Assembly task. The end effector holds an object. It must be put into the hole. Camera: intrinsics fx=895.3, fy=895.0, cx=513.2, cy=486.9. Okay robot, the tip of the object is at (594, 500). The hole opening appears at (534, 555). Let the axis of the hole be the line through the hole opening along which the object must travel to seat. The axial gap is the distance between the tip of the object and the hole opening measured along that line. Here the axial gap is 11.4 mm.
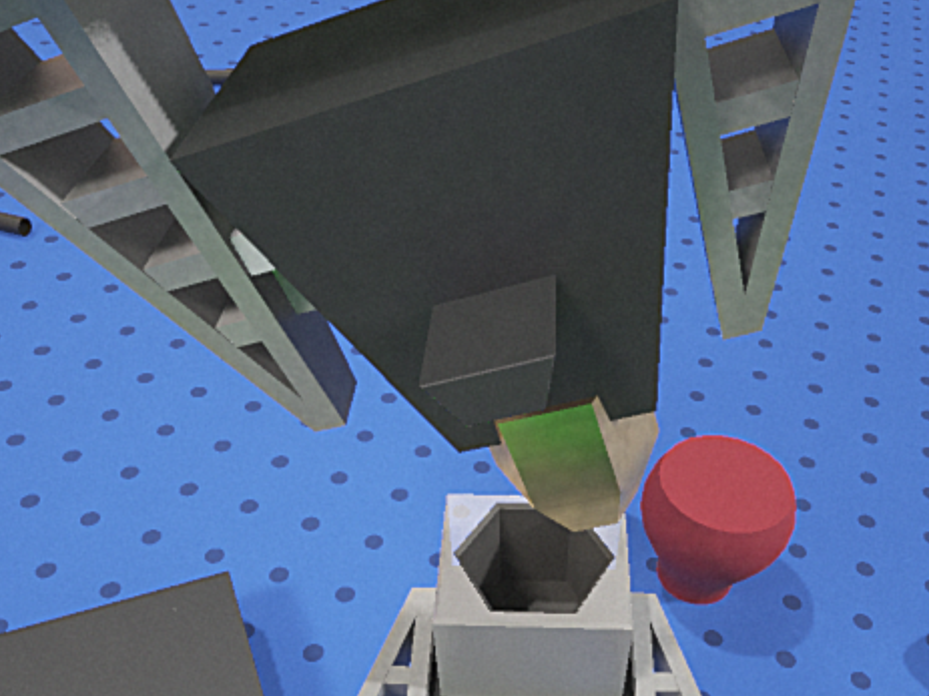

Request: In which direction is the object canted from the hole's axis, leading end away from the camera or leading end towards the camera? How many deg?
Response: towards, 1 deg
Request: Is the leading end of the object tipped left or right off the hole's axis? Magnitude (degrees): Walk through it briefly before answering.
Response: Leading end at (594, 500)
30 mm back along its center line: (488, 204)
If it were straight, that would be at (623, 195)
The difference has a component of 134.4 px left
At about 14.83 px/mm, that's 134.4 / 14.83 = 9.1 mm
Its back end leans asin(9.1 / 30) = 18° that way, so its leading end points right
Final answer: right, 18 deg
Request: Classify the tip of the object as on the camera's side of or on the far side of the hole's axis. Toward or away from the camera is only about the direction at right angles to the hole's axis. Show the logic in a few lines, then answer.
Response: Leading end at (594, 500), hole at (534, 555)
Gap along the axis ≈ 11.4 mm
Pushed straight in, it lands at (587, 576)
Its miss has a component of 18.5 px towards the camera
Scale that way ≈ 7.79 px/mm
Offset = 18.5 / 7.79 = 2.4 mm
Final answer: camera's side
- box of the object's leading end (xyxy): [555, 471, 634, 530]
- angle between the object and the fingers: 0 deg
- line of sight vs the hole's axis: 39 deg
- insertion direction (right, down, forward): [0.00, 0.68, 0.73]
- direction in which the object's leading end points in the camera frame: [0.30, 0.68, 0.66]
